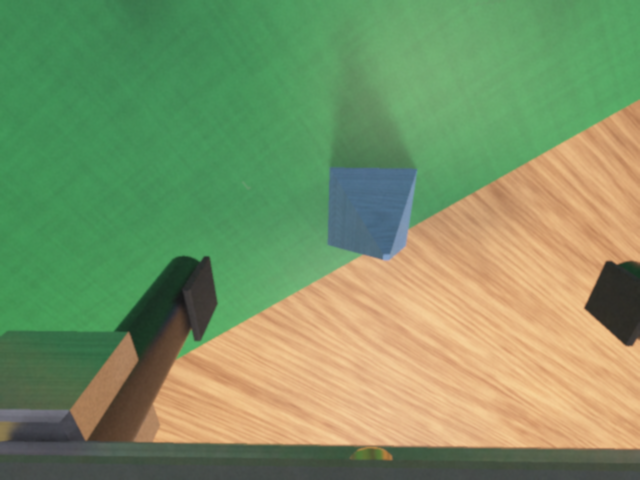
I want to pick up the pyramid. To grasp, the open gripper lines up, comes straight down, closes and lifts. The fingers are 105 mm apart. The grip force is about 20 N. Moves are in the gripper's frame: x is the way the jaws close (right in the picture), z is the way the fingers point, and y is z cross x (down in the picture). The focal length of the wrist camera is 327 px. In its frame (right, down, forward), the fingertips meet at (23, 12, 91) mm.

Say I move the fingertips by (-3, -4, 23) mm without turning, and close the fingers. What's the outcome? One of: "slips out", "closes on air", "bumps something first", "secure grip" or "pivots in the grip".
secure grip

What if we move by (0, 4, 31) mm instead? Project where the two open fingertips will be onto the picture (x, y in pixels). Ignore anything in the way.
(241, 241) and (526, 244)
